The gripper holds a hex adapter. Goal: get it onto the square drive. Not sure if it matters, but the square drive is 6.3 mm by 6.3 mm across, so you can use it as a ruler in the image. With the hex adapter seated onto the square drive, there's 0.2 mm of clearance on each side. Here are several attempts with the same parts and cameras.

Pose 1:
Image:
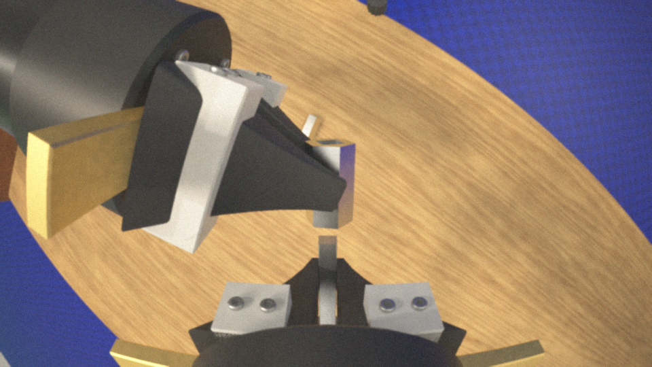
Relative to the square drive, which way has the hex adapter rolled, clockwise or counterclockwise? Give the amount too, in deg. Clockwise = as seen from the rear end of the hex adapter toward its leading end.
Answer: Counterclockwise, 20 degrees
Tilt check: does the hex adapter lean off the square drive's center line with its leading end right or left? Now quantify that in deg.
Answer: Left, 1 degree
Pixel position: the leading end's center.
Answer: (329, 219)
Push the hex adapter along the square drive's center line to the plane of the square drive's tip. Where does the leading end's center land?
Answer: (328, 247)
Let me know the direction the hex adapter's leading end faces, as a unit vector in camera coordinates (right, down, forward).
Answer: [-0.01, 0.95, 0.31]
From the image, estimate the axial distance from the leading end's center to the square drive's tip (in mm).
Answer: 9.9 mm

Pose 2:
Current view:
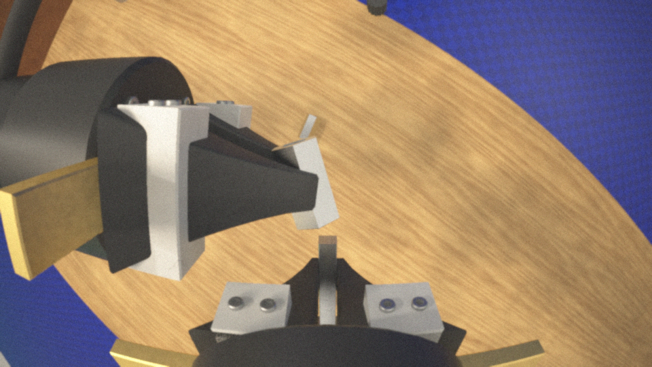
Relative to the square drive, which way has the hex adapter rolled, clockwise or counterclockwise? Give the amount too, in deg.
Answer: Counterclockwise, 4 degrees
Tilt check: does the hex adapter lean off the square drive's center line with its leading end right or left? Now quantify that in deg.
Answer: Right, 16 degrees
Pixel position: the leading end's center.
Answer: (318, 220)
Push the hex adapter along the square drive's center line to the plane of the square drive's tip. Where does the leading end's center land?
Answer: (318, 251)
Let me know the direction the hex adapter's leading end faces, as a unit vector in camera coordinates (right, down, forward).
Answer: [0.28, 0.93, 0.23]
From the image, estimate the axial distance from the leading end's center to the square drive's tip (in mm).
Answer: 11.0 mm

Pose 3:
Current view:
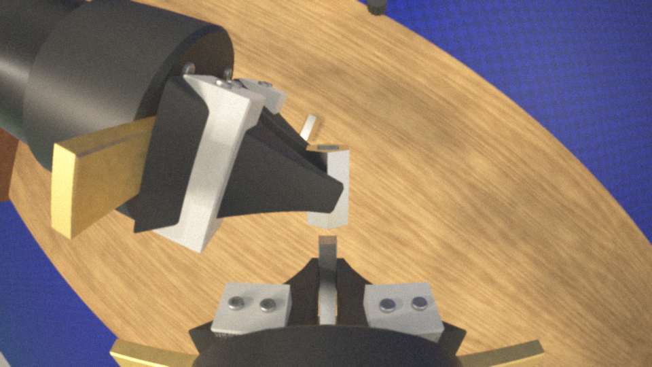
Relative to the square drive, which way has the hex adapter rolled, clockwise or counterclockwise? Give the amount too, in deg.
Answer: 0 degrees
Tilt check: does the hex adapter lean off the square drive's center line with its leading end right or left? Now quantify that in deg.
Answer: 0 degrees
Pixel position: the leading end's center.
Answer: (327, 220)
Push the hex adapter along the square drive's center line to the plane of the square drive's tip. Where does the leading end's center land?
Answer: (327, 239)
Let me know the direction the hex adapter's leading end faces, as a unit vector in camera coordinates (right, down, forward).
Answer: [0.00, 0.95, 0.30]
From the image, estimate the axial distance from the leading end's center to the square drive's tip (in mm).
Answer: 7.3 mm

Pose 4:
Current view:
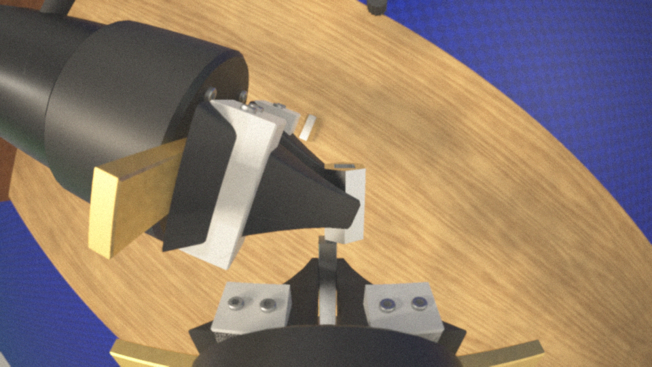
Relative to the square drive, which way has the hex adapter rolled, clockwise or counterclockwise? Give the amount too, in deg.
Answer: 0 degrees
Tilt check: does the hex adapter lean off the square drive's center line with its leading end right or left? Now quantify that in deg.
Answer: 0 degrees
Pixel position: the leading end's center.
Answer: (343, 235)
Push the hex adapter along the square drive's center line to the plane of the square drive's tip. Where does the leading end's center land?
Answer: (343, 236)
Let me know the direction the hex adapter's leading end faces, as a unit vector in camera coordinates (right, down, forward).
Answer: [0.00, 0.97, 0.25]
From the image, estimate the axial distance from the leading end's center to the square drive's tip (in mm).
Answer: 0.5 mm

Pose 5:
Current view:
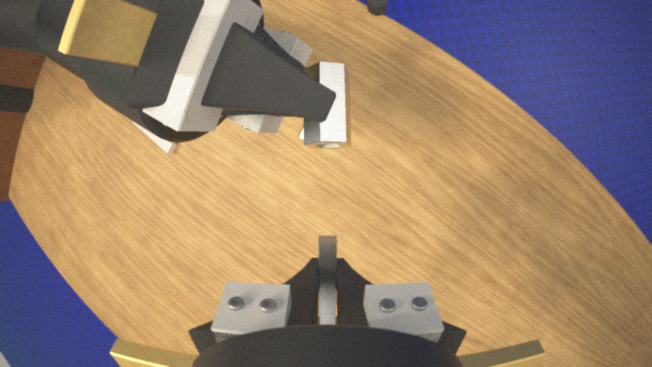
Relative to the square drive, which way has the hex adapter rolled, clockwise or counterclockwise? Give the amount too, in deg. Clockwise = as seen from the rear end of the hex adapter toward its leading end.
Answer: Clockwise, 16 degrees
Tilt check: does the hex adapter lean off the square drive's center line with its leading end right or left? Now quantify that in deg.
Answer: Right, 1 degree
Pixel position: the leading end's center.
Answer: (327, 145)
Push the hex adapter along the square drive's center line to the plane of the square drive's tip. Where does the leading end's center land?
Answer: (327, 241)
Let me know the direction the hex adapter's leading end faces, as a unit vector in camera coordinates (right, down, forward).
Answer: [0.01, 1.00, -0.04]
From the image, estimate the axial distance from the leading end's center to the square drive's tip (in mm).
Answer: 32.7 mm

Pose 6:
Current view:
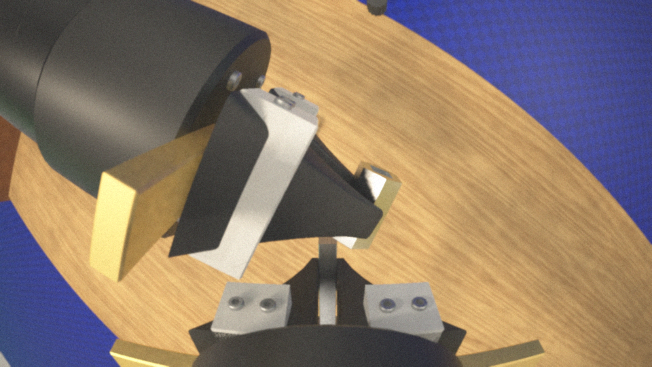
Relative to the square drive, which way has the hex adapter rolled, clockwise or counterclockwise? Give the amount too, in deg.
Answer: Counterclockwise, 1 degree
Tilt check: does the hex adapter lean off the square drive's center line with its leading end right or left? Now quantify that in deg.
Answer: Left, 22 degrees
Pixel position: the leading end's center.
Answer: (348, 238)
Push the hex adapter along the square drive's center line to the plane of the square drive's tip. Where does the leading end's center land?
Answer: (348, 244)
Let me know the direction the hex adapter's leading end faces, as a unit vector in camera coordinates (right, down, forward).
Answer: [-0.38, 0.88, 0.30]
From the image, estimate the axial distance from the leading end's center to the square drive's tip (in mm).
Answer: 2.6 mm
